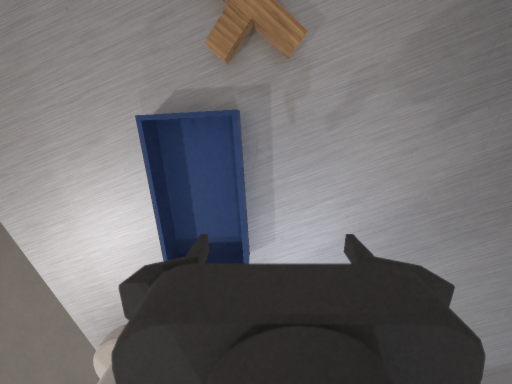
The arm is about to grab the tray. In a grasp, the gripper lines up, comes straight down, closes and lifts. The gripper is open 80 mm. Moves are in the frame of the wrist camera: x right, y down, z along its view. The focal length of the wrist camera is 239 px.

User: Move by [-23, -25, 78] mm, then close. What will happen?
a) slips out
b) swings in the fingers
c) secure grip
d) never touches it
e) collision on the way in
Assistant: c
